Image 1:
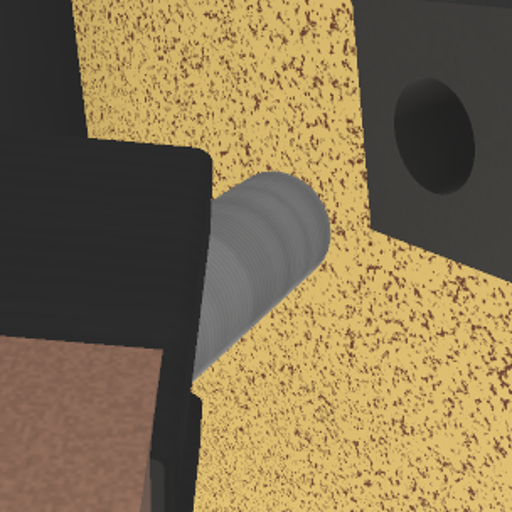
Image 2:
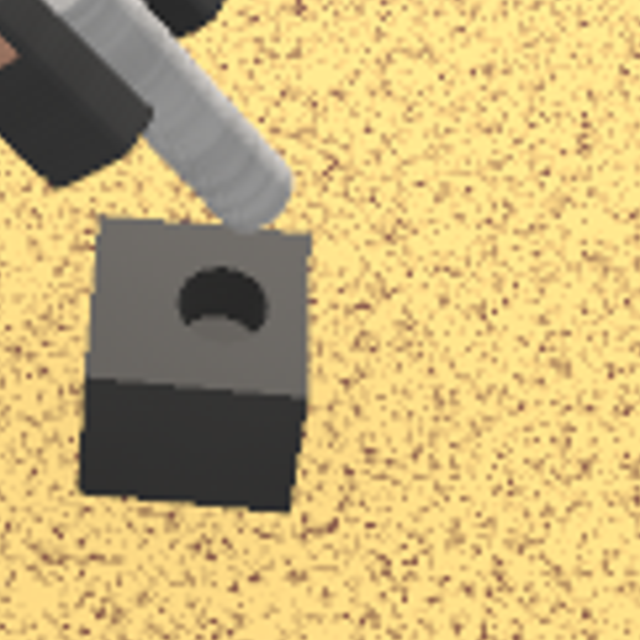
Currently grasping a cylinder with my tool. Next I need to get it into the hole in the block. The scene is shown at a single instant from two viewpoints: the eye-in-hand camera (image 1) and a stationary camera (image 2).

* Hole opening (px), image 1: (432, 137)
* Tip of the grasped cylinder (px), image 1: (278, 227)
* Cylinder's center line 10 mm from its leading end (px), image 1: (236, 258)
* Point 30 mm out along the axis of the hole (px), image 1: (199, 224)
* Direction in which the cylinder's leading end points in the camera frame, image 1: [0.43, -0.45, 0.78]
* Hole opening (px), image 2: (223, 304)
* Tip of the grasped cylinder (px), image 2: (254, 193)
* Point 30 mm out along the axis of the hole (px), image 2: (239, 168)
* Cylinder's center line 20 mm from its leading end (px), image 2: (185, 117)
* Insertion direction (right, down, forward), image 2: [-0.02, 0.75, 0.66]
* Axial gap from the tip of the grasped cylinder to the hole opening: 19.5 mm
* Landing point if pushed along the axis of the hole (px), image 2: (243, 279)
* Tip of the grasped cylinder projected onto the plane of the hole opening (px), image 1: (417, 173)
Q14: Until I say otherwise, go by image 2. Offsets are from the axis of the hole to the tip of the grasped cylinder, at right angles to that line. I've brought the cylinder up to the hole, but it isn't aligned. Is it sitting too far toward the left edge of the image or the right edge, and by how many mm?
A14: The right edge, 2.5 mm
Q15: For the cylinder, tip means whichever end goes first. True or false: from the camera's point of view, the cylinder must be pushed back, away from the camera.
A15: False
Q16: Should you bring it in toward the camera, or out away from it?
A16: In toward the camera
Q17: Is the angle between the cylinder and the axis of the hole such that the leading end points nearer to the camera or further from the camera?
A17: Further
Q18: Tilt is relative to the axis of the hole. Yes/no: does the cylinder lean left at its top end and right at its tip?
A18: yes
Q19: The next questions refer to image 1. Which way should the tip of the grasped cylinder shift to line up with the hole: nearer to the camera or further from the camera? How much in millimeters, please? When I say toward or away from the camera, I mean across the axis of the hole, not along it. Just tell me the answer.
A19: 4.4 mm nearer
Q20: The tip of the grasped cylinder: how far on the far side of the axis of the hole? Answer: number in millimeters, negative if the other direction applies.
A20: 4.4
